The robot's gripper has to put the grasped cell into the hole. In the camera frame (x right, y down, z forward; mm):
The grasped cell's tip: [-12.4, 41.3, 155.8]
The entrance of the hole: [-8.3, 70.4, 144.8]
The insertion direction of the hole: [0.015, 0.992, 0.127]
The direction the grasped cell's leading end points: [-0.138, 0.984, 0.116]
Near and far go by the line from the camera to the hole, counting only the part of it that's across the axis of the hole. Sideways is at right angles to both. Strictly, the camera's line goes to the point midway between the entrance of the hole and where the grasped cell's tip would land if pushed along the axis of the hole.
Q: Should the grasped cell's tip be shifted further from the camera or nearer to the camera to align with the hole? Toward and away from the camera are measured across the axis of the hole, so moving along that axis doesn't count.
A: nearer
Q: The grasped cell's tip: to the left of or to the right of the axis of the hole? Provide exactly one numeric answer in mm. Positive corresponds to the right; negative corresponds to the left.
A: -2.5
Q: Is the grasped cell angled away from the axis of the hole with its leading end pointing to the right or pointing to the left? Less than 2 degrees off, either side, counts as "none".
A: left
